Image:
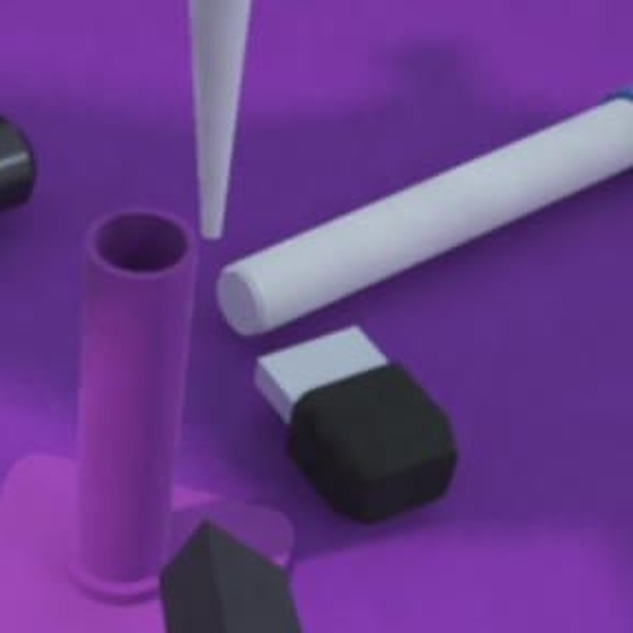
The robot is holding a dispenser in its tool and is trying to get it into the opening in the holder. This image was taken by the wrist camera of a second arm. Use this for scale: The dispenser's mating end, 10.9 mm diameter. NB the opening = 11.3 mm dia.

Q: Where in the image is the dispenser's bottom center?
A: (211, 234)
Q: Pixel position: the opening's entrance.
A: (141, 242)
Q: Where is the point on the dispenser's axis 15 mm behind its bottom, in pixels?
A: (215, 110)
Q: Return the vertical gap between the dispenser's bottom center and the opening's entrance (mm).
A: 3.4
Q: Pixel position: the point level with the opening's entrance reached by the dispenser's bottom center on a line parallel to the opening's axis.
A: (208, 257)
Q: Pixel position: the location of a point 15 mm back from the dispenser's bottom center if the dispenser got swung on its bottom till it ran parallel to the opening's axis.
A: (223, 121)
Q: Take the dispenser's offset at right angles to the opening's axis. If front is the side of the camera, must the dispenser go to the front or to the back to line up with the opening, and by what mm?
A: To the back, 1.9 mm.
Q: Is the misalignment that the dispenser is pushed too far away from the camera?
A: No
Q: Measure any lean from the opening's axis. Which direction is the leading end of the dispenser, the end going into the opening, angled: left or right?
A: right
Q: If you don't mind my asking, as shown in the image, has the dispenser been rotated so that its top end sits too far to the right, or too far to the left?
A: Its top end sits 4° too far to the left.
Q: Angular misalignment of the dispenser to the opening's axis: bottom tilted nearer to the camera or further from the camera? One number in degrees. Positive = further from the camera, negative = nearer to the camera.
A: -10
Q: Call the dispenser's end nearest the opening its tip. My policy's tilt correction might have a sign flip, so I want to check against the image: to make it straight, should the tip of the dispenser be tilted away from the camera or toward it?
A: The tip should be tilted away from the camera.
